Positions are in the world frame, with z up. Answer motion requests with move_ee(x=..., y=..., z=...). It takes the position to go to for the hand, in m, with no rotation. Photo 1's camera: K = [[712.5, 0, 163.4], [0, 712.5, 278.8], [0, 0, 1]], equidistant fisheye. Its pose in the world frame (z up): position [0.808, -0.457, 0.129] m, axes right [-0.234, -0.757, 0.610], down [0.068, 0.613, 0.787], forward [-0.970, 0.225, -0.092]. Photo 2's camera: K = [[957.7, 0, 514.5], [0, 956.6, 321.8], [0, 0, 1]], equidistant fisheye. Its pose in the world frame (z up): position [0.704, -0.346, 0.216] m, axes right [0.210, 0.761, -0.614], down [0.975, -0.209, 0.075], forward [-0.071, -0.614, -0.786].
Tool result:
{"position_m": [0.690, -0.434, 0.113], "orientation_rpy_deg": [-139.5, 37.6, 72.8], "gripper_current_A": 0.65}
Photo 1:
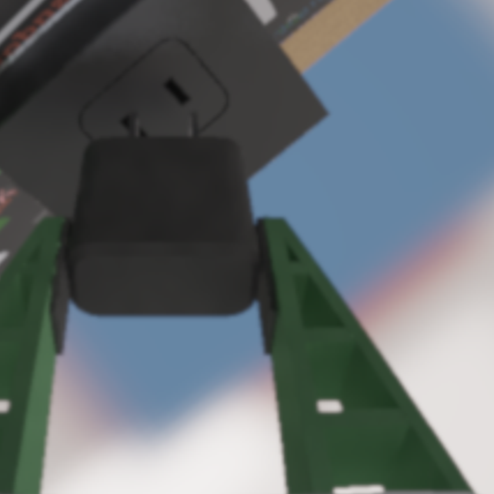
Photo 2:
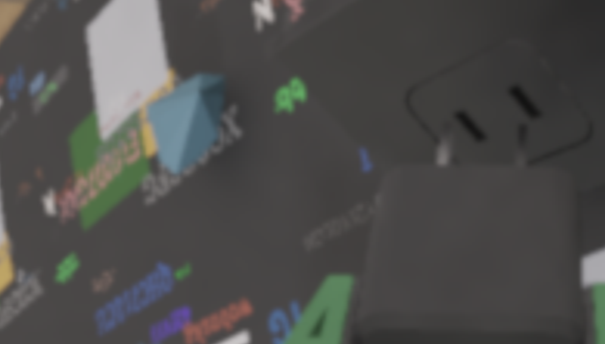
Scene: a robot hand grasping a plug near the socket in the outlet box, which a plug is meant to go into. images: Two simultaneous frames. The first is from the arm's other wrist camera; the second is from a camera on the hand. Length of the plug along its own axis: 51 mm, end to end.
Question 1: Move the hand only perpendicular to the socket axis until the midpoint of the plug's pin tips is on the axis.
move_ee(x=0.690, y=-0.434, z=0.113)
